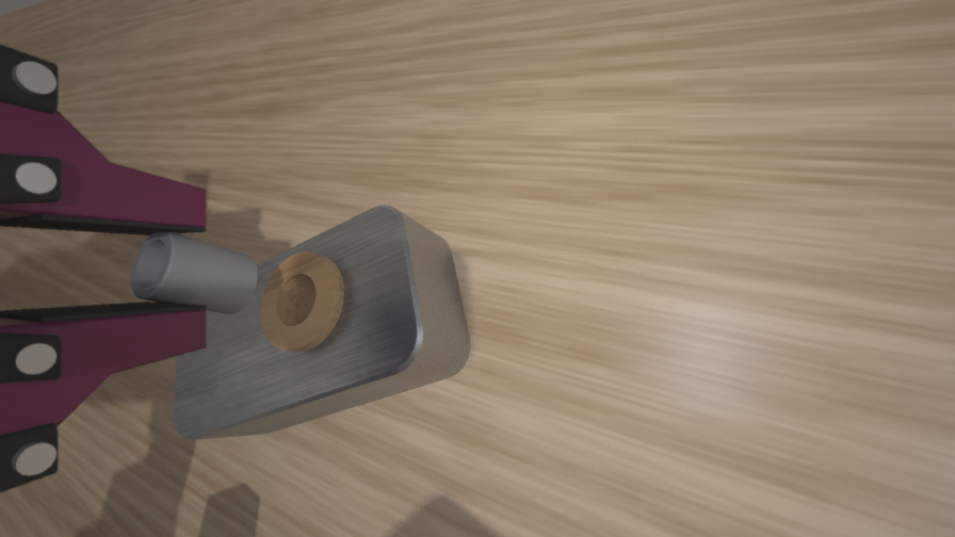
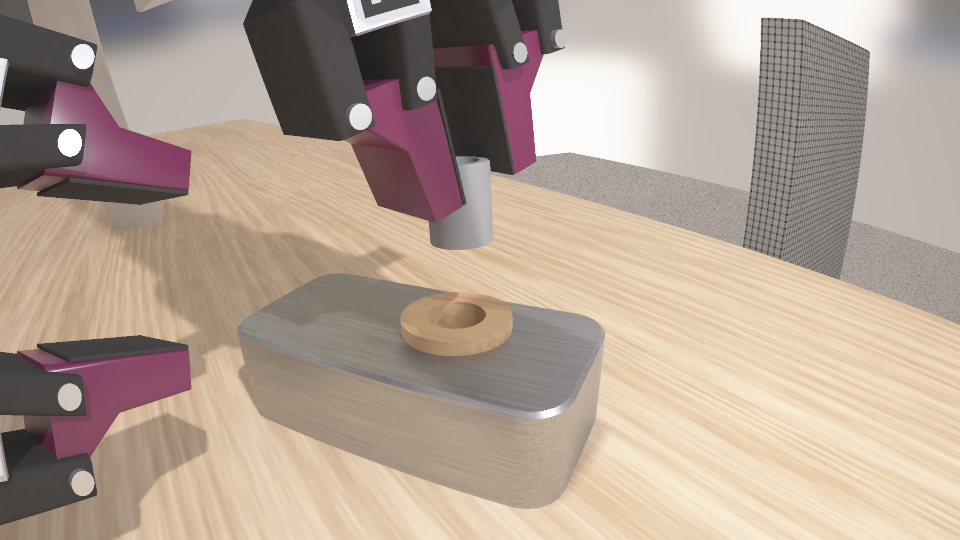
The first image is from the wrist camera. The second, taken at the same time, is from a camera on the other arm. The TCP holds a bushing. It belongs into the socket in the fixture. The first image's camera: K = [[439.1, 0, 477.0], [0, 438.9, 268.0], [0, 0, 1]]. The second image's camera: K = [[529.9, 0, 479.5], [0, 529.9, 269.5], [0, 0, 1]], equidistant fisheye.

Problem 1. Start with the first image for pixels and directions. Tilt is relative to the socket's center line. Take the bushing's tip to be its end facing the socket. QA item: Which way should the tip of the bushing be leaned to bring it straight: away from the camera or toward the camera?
The tip should be leaned 2° away from the camera.

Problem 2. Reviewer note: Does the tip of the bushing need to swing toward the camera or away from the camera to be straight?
The tip needs to swing 2° away from the camera.

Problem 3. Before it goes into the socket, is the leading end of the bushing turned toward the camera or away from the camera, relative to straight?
toward

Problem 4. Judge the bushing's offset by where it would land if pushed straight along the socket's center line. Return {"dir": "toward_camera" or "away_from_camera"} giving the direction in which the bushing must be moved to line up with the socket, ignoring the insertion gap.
{"dir": "away_from_camera"}
